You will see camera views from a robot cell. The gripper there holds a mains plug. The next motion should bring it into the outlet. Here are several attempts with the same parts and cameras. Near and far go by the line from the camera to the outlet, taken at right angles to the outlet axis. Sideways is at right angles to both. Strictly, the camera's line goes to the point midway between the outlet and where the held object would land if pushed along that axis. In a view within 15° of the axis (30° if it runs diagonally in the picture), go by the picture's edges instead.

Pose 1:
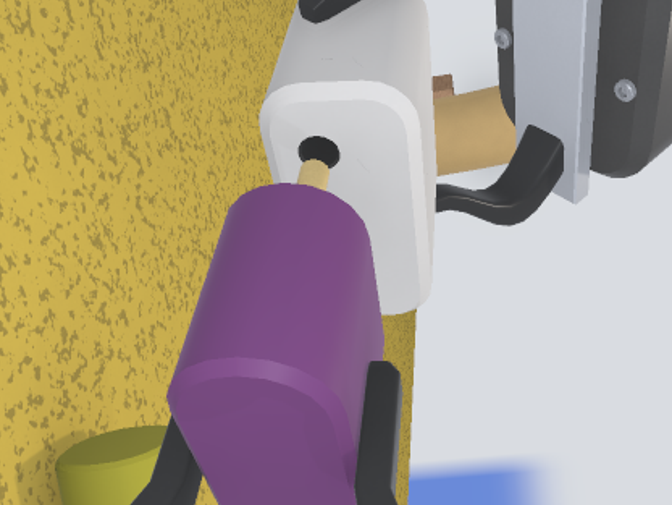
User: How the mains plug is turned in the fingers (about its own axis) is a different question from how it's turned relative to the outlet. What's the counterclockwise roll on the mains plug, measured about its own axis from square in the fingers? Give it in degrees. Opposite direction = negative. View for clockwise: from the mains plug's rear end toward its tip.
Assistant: 0

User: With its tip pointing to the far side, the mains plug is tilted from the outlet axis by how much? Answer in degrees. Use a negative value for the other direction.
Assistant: 0
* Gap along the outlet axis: 3.9 mm

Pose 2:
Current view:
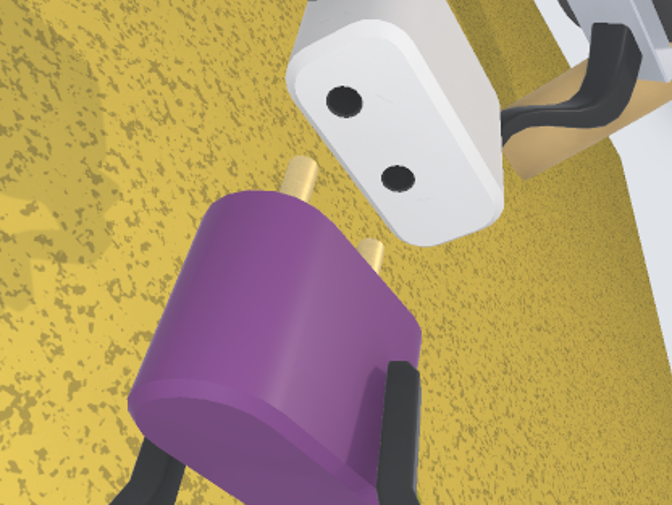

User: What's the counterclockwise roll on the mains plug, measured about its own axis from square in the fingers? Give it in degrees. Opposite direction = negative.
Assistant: 26

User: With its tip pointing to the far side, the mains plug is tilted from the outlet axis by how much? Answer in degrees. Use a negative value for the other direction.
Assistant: -6
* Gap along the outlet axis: 24.0 mm

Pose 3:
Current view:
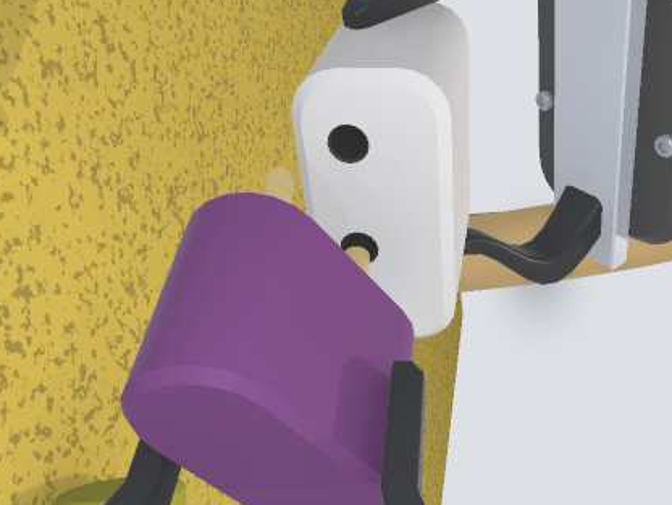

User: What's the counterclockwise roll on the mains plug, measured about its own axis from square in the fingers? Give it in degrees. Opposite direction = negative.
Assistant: 30

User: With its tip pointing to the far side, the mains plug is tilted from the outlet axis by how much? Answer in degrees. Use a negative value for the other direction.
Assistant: -8
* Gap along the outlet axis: 3.0 mm

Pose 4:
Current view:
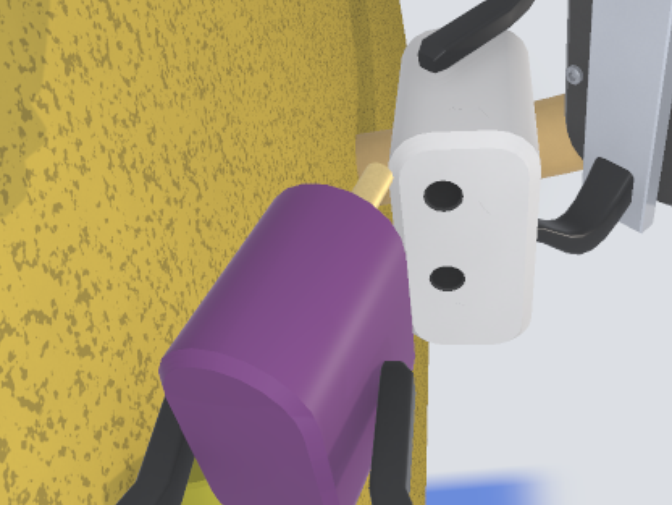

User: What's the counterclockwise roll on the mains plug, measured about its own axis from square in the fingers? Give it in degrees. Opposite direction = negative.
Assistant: -1

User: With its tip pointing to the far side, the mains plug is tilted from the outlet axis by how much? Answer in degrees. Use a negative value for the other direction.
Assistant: -3
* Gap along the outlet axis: 7.2 mm

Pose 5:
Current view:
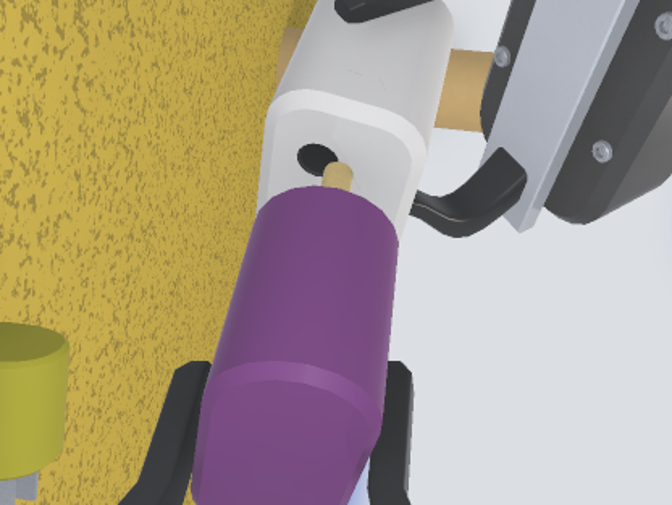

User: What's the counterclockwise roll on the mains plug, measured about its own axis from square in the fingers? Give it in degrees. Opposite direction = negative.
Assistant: -19

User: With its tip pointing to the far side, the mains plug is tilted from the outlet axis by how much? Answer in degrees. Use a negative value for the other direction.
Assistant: 5
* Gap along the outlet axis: 1.7 mm
